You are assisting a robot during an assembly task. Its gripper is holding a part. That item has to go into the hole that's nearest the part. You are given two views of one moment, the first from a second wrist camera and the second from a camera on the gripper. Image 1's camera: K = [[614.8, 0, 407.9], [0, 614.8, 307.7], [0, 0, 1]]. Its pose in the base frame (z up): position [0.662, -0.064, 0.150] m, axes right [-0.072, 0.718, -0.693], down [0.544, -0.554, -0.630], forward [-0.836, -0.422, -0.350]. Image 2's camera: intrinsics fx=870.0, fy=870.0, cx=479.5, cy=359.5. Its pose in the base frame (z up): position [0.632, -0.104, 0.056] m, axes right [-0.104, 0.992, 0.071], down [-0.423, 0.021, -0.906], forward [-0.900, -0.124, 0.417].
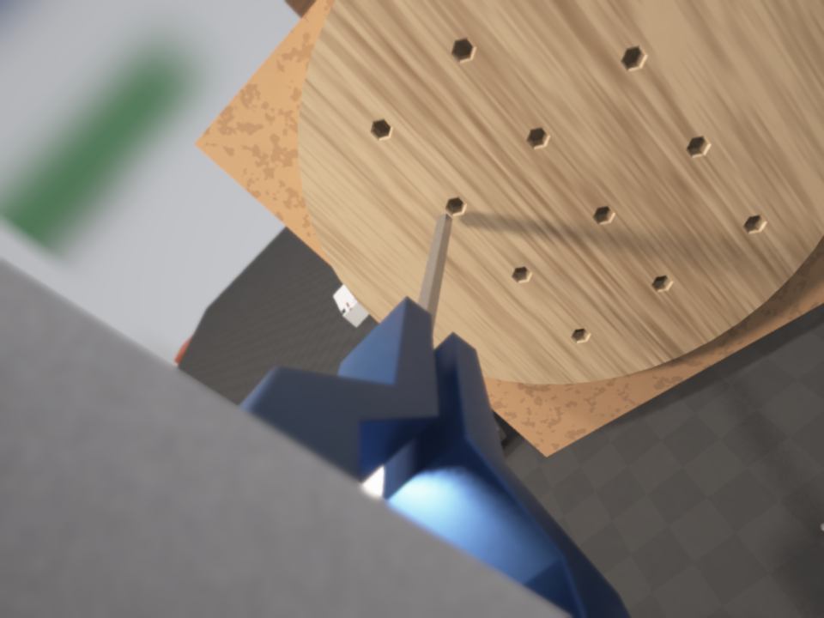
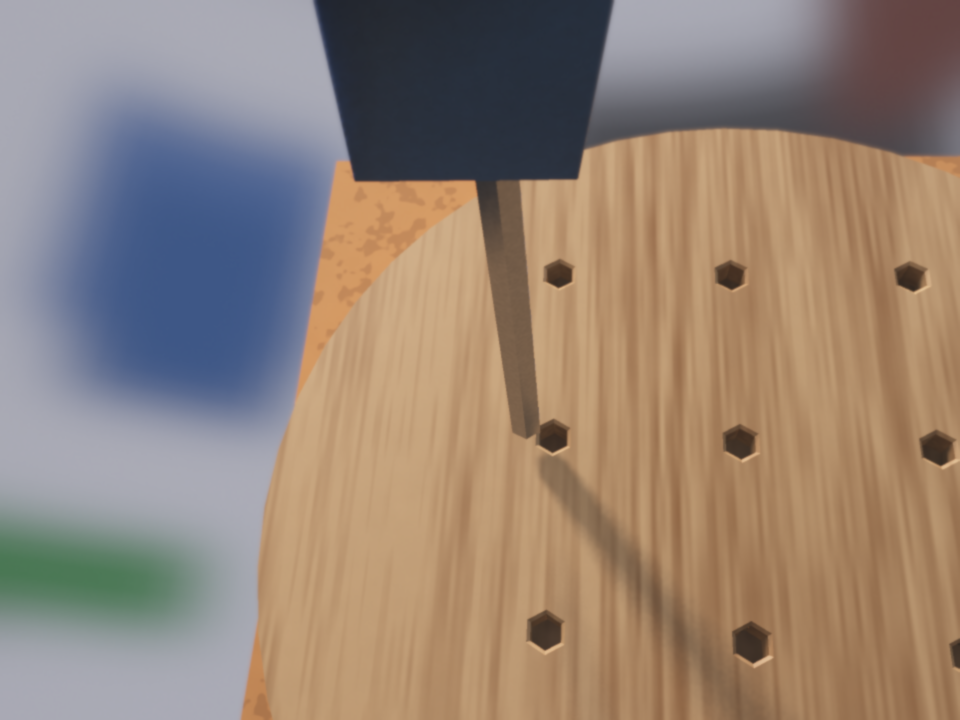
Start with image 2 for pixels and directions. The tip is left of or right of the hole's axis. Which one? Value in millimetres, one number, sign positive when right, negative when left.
-3.8
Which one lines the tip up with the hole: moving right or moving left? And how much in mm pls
Right, 3.8 mm
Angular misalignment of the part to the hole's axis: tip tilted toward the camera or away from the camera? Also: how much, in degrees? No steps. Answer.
Toward, 4.5 degrees
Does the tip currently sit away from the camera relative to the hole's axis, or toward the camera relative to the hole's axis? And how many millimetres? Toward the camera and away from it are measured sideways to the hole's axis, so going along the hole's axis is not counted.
Away, 0.8 mm
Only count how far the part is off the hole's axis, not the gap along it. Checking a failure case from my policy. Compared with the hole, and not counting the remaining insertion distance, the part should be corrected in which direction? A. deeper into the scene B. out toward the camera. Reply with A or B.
B
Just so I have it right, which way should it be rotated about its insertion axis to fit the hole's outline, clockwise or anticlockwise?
Clockwise
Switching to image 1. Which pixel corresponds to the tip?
[444, 220]
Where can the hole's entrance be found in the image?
[456, 206]
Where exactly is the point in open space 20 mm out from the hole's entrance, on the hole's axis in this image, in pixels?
[455, 240]
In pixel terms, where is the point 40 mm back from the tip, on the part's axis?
[430, 291]
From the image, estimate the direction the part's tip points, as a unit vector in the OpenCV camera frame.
[0.13, -0.49, 0.86]
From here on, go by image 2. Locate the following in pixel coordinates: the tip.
[526, 425]
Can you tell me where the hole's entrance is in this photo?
[553, 437]
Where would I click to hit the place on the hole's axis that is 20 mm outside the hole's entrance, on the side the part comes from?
[548, 383]
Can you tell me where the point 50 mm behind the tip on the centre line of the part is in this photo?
[500, 204]
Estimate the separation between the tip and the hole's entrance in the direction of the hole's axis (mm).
3.9 mm
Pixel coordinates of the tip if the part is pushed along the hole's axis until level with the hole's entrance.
[527, 434]
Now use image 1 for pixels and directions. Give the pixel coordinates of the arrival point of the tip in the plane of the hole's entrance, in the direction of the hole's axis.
[444, 214]
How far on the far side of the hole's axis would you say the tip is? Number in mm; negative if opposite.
2.5
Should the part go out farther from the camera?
No
